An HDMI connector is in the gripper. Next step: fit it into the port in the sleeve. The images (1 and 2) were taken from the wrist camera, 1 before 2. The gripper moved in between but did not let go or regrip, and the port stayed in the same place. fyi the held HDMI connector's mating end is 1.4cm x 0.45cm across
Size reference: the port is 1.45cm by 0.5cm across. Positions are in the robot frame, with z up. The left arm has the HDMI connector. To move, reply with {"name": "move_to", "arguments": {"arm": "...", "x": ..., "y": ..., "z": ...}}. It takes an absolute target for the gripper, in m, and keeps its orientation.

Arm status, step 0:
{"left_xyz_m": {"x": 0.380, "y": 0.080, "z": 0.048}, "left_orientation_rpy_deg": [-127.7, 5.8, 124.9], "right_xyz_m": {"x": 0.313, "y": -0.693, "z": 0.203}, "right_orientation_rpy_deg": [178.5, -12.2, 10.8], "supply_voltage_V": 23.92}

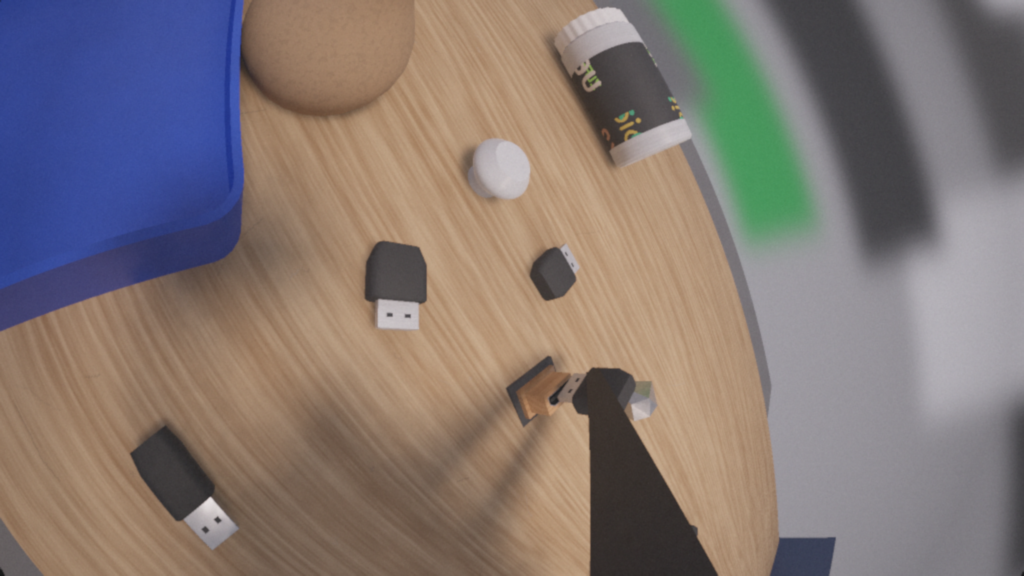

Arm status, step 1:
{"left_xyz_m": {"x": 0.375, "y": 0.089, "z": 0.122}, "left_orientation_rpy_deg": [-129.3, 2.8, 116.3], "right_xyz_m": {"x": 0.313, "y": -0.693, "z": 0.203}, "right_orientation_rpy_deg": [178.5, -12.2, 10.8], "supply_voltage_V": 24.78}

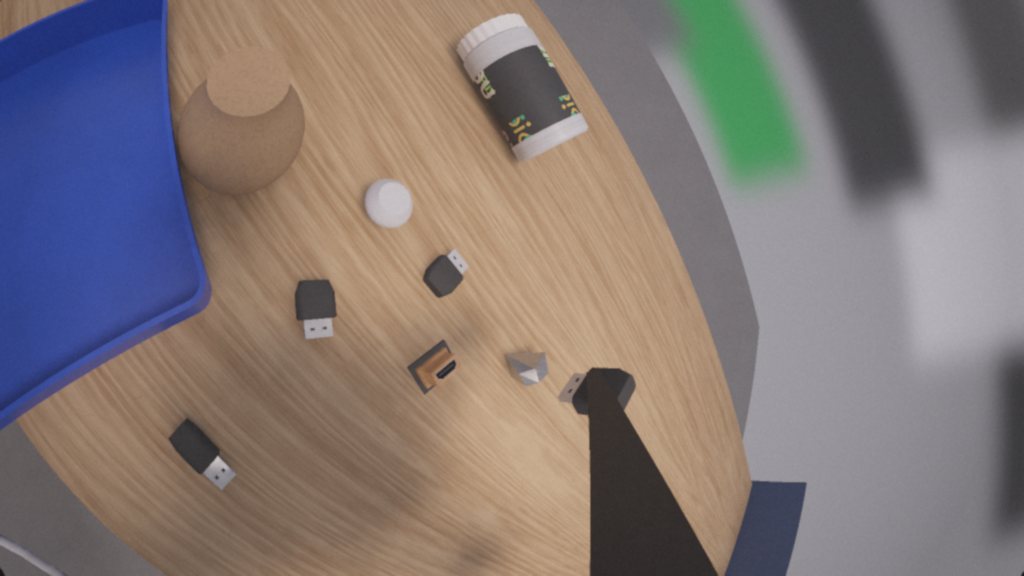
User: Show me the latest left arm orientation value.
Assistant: [-129.3, 2.8, 116.3]

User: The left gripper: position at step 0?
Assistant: {"x": 0.380, "y": 0.080, "z": 0.048}

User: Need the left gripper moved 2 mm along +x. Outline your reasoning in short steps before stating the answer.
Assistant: Now at {"x": 0.375, "y": 0.089, "z": 0.122}
Move by {"x": 0.002, "y": 0.000, "z": 0.000}
x: 0.375 + 0.002 = 0.377
y: 0.089 + 0.000 = 0.089
z: 0.122 + 0.000 = 0.122
Final answer: {"name": "move_to", "arguments": {"arm": "left", "x": 0.377, "y": 0.089, "z": 0.122}}
